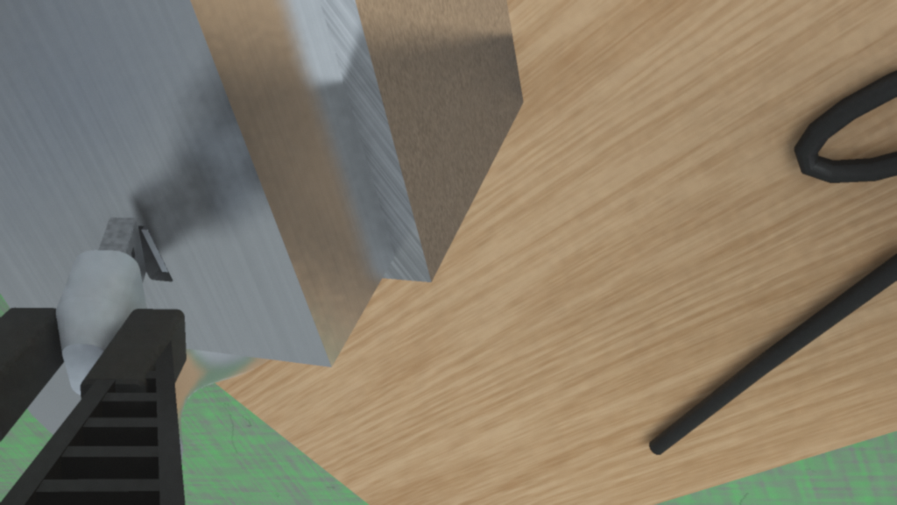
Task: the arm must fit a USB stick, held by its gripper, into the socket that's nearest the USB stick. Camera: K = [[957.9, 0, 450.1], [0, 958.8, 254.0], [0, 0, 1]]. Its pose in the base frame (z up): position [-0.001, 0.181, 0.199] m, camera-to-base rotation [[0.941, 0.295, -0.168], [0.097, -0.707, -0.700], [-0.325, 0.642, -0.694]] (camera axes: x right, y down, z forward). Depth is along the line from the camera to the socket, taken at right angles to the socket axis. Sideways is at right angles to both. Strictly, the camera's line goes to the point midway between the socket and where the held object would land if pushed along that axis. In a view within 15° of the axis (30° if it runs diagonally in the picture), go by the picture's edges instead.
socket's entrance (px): (148, 253)
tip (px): (128, 244)
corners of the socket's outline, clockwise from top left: (121, 224), (146, 226), (174, 282), (150, 279)
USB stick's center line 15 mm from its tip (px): (109, 304)
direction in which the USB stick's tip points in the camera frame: [-0.06, -0.64, 0.77]
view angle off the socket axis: 56°
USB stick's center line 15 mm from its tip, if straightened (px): (75, 304)
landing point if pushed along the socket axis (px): (136, 235)
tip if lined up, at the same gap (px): (140, 263)
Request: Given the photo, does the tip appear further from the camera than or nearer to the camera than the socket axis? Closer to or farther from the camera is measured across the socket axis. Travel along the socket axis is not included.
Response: nearer
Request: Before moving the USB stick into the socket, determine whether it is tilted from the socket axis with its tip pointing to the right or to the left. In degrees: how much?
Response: 15° left
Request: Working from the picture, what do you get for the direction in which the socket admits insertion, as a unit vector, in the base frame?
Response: [0.00, 0.00, -1.00]
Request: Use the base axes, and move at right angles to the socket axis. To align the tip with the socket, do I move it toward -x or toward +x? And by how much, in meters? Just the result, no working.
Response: 0.002 m +x
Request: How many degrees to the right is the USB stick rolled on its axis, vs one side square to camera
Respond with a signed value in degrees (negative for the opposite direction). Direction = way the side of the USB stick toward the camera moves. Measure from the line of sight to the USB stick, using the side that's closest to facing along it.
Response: -21
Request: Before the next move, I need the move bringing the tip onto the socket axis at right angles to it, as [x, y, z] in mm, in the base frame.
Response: [1.7, -3.8, 0.0]
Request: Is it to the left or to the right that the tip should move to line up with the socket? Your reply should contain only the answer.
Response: right
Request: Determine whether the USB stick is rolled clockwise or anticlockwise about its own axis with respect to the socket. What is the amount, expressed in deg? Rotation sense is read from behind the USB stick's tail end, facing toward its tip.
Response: 15° clockwise
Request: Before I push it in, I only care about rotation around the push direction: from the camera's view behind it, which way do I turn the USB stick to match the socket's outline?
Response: Counterclockwise
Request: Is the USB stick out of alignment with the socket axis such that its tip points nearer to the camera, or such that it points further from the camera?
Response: further
